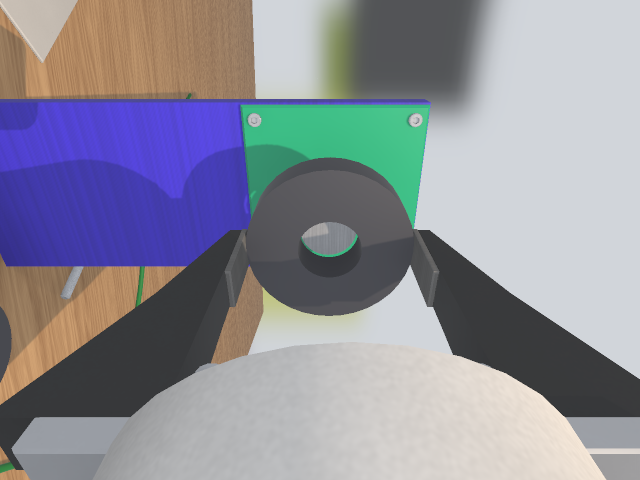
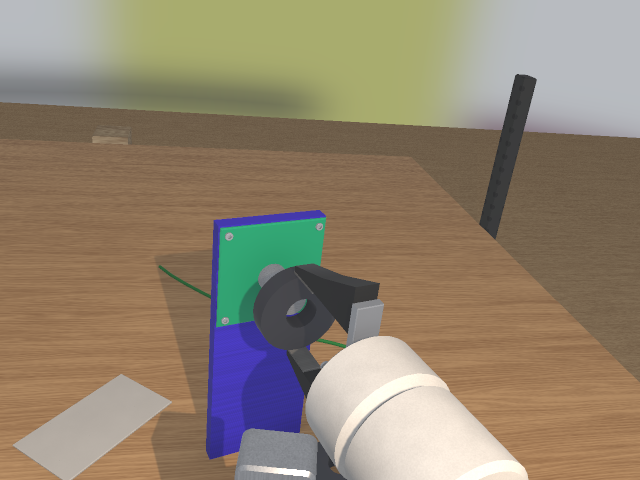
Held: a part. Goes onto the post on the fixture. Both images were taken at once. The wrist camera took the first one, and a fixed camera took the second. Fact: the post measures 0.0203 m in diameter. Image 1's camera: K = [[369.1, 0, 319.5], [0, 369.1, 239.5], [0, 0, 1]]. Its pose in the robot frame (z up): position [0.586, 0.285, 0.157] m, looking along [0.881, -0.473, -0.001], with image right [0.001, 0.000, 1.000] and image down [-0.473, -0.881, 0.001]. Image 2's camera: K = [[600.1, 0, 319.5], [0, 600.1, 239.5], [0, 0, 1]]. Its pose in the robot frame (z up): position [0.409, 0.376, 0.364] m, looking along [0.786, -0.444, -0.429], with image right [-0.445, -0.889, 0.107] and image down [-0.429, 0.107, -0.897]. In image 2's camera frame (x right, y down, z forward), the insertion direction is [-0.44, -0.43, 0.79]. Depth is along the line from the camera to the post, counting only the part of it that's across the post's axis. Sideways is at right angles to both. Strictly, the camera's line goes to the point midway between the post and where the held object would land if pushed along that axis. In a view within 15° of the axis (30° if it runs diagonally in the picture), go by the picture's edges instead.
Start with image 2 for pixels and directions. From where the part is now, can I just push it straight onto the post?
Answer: Yes. It's lined up and straight, so slide it straight on.
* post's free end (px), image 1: [328, 230]
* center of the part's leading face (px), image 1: [329, 232]
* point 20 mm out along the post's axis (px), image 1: [329, 259]
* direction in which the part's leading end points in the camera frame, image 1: [0.00, -0.48, 0.88]
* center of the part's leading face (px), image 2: [292, 302]
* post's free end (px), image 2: [291, 301]
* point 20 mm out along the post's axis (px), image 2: [305, 318]
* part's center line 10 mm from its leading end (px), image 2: [299, 310]
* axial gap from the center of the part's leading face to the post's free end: 1.3 mm
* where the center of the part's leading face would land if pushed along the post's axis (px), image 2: [291, 301]
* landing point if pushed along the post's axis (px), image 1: [329, 230]
